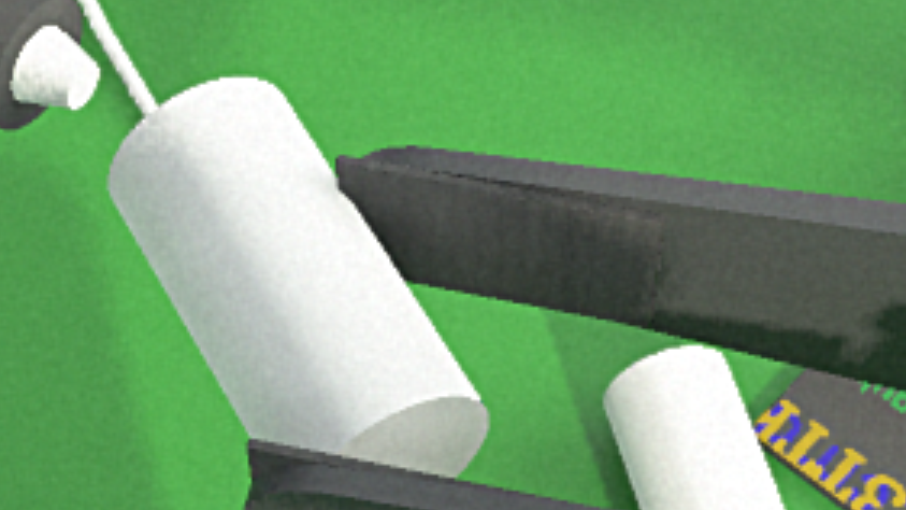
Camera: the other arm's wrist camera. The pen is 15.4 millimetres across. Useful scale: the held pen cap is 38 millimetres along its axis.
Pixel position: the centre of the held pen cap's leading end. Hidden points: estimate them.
[197, 146]

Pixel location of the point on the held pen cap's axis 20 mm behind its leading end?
[296, 307]

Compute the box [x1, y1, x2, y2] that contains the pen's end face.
[68, 63, 98, 109]

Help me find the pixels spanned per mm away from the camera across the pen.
4.7

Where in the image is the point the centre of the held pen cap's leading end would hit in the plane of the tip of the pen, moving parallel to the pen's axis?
[91, 93]

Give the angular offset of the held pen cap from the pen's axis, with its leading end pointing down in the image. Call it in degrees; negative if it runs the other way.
-26

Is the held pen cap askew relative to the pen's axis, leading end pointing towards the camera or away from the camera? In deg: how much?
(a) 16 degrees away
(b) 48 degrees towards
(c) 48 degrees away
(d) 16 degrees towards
a

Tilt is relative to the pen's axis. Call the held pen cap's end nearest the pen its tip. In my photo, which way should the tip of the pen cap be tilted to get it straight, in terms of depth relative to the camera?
Toward the camera

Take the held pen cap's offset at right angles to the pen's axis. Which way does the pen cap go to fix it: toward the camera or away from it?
Toward the camera, 2 mm.

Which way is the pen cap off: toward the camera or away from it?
Away from the camera, 2 mm.
